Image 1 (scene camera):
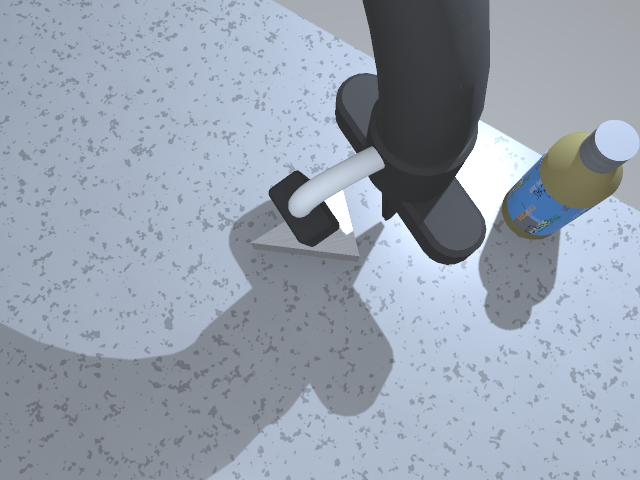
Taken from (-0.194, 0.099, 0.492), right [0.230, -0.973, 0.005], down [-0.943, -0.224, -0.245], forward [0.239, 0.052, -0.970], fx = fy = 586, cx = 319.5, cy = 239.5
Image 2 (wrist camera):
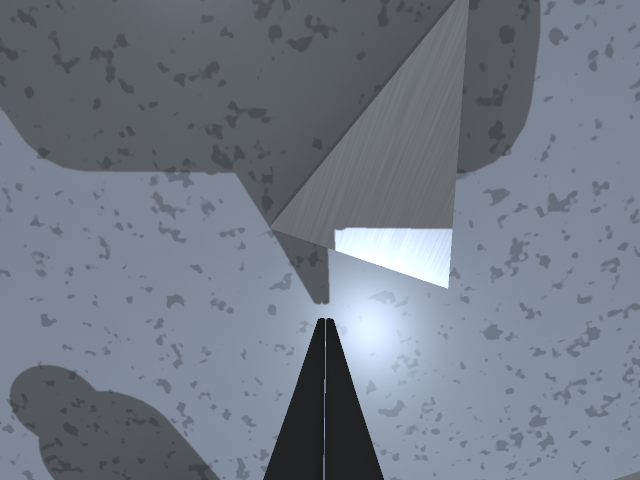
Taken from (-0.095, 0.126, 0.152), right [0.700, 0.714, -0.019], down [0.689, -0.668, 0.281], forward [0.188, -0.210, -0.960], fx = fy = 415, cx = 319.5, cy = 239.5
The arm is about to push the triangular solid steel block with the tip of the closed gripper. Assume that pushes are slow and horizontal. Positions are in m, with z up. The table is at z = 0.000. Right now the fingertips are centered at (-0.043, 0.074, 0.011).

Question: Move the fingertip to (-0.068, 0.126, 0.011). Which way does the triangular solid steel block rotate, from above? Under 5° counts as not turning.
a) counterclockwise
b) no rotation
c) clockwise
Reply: b

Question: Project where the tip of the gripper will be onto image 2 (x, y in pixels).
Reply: (384, 180)

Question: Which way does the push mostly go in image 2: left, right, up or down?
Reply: up

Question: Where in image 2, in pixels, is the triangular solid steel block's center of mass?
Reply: (387, 172)
